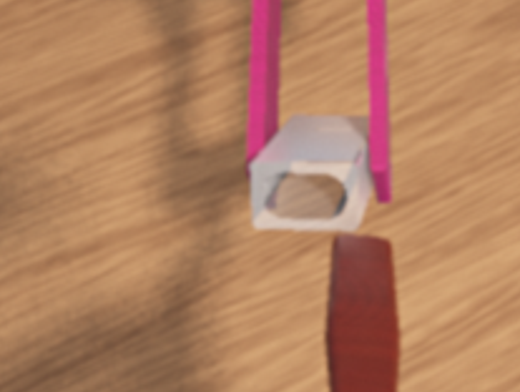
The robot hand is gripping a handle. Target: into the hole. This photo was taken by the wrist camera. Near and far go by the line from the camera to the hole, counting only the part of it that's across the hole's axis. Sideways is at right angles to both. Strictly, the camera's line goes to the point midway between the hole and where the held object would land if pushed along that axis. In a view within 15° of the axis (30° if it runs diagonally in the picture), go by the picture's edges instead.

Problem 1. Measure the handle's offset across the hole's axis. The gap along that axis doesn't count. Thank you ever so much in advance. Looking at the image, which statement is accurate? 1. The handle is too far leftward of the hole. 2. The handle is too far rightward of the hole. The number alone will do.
2

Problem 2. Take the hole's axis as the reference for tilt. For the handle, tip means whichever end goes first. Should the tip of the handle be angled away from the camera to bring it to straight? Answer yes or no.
no

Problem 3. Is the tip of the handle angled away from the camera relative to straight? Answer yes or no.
yes

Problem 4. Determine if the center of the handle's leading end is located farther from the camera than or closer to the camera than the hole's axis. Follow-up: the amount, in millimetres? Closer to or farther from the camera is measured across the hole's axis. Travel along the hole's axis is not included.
Farther, 4.1 mm

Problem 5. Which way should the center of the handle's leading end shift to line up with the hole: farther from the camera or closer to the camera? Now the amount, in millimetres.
Closer, 4.1 mm

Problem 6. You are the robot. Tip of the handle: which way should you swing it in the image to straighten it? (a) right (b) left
a

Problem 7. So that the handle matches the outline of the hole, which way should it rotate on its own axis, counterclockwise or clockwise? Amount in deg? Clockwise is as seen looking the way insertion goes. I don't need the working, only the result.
Counterclockwise, 6 deg

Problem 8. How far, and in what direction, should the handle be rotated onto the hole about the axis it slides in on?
6 degrees counterclockwise

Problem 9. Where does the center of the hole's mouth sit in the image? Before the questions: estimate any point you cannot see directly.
(304, 196)

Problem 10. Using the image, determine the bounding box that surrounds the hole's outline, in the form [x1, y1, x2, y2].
[262, 172, 347, 219]

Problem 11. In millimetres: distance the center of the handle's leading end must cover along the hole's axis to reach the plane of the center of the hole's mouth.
0.6 mm

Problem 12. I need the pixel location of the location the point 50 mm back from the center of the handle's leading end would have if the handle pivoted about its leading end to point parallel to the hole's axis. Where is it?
(333, 325)

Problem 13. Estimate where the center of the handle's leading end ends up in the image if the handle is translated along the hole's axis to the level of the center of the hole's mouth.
(362, 240)

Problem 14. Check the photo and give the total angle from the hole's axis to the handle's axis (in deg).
7 deg
